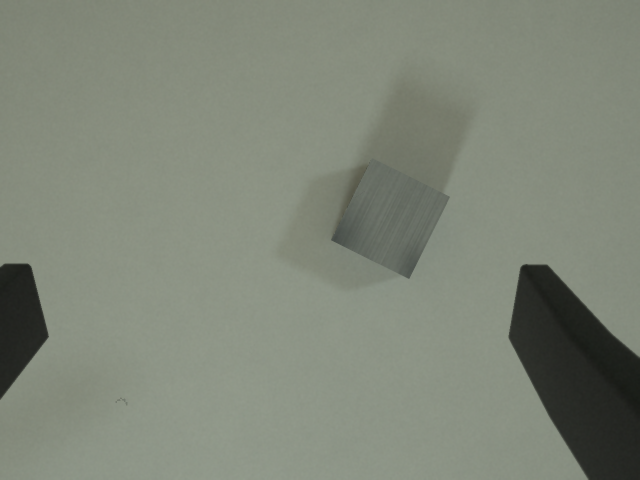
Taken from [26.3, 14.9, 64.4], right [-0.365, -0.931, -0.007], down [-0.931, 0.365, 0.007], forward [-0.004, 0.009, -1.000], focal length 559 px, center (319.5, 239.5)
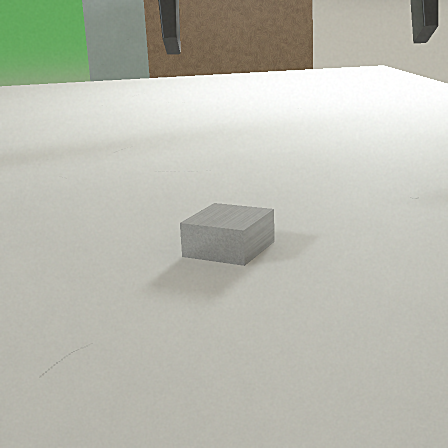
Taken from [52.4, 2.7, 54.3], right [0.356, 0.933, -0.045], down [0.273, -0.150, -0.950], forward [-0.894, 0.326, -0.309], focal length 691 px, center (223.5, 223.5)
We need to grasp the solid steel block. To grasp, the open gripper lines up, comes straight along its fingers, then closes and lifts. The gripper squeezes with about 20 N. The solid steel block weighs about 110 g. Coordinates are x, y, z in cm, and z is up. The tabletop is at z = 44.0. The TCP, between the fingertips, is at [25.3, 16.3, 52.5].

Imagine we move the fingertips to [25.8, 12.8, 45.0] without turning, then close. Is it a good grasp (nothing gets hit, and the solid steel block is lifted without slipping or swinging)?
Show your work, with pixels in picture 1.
Open fingertips: [239, 227] and [530, 228]
Their height above the table: 1.0 cm
Way in: clear.
The fingers overlap it by 1.0 cm from their tips.
Width at the pads: 3.8 cm
Once gripped, the pads press on it head-on.
Weight: about 110 g
Center of mass: [388, 219]
The pads can hold that.
Answer: Yes

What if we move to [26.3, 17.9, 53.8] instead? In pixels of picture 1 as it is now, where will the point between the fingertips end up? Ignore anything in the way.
[176, 293]

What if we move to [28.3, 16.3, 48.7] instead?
[249, 187]

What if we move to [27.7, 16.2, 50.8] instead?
[251, 200]

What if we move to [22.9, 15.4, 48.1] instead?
[348, 351]
